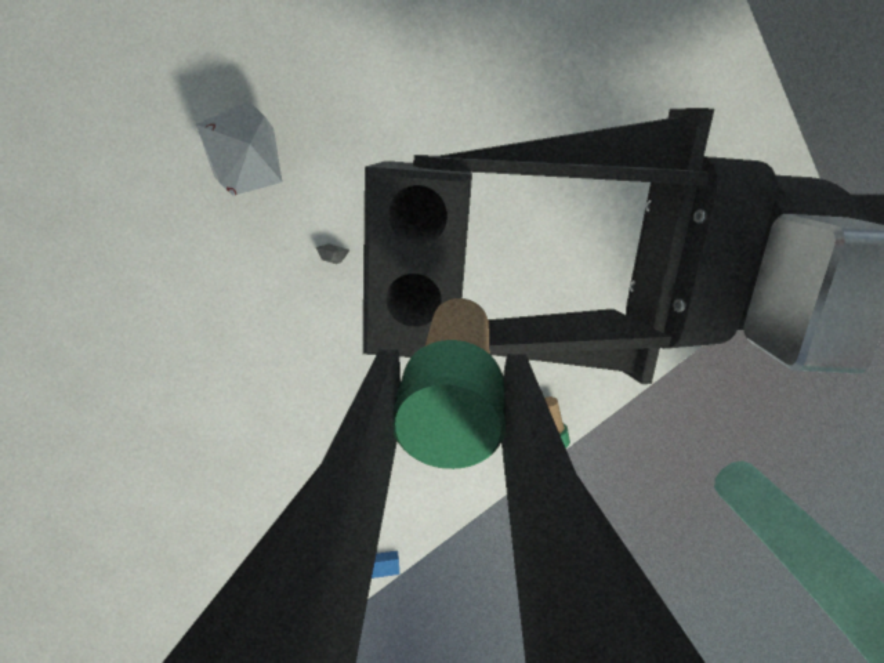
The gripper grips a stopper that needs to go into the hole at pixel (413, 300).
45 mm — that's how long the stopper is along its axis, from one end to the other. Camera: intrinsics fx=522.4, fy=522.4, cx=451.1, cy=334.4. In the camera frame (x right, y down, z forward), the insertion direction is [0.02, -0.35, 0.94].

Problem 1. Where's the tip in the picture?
(460, 323)
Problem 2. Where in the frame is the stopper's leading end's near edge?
(464, 298)
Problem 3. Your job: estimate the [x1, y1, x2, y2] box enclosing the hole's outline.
[386, 273, 441, 326]
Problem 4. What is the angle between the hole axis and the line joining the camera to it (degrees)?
18°
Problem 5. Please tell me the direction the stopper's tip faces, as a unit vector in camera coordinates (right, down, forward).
[0.07, -0.47, 0.88]
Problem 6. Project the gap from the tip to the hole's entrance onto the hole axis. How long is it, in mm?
16 mm
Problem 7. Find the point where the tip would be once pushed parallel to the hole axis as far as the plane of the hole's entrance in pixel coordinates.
(460, 306)
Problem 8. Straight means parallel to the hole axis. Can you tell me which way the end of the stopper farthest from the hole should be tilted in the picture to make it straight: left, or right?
Right
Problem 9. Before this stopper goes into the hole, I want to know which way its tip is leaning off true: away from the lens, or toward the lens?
Toward the lens
